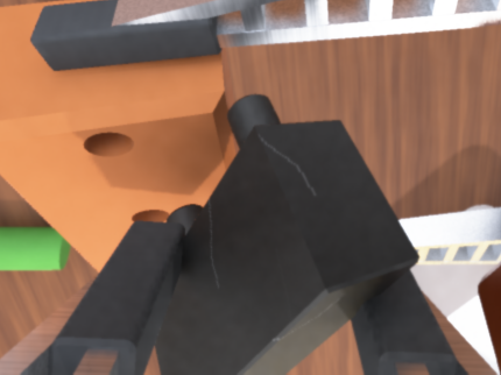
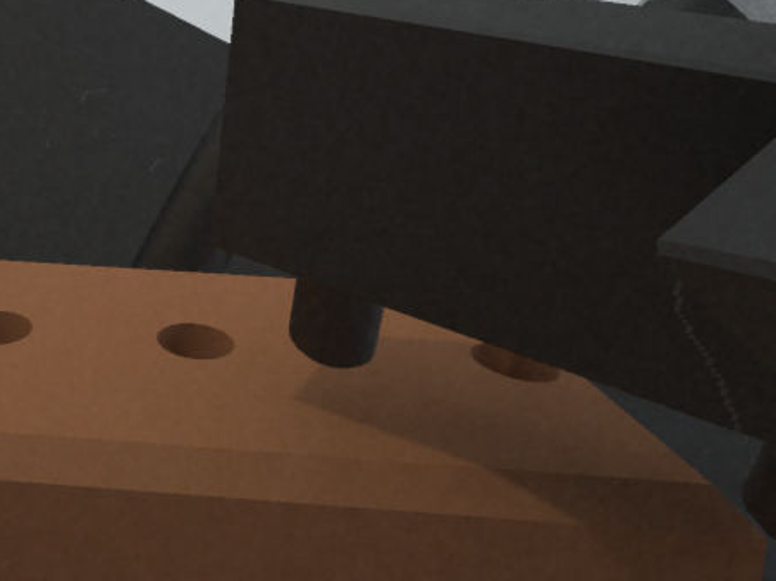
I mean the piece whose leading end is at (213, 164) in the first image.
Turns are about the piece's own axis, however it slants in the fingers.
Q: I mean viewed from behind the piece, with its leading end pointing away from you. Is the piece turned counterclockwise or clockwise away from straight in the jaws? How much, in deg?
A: clockwise, 23°
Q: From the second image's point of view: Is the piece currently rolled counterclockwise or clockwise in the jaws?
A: clockwise
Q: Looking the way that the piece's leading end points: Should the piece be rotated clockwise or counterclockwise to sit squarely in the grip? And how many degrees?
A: counterclockwise, 23°
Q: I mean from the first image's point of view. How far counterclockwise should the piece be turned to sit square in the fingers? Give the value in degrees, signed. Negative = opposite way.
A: 23
